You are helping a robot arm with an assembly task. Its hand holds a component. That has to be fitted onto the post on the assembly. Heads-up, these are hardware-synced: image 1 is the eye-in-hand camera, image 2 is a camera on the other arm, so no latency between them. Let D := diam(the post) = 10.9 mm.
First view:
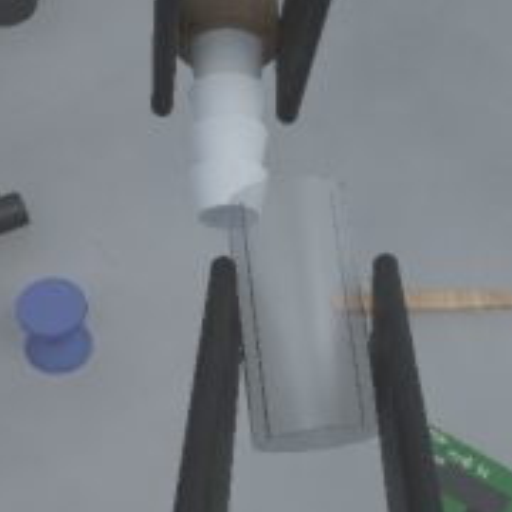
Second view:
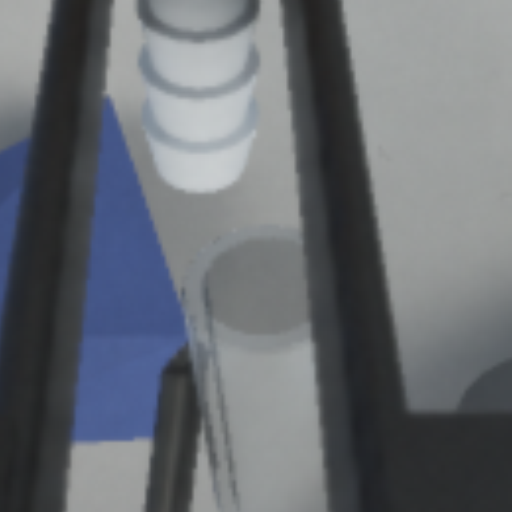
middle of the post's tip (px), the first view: (229, 217)
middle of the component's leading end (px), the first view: (286, 201)
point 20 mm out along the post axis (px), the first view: (231, 361)
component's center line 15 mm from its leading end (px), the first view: (301, 317)
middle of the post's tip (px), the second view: (200, 159)
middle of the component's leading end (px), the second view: (265, 284)
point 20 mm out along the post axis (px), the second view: (202, 300)
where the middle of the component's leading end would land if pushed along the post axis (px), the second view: (265, 261)
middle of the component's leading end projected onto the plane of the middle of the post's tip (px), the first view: (285, 178)
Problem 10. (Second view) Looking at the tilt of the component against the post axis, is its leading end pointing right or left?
left
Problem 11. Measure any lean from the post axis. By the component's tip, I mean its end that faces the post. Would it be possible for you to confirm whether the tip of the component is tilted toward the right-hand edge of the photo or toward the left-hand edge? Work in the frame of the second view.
It is tilted toward the left-hand edge.
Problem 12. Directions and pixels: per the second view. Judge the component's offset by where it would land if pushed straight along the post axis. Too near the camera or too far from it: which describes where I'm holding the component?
Too near the camera.
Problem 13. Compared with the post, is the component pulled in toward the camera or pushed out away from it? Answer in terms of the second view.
Pulled in
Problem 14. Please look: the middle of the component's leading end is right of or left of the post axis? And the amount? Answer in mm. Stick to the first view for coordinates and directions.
right, 7 mm
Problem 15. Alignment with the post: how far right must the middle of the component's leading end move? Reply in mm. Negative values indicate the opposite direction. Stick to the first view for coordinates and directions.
-7
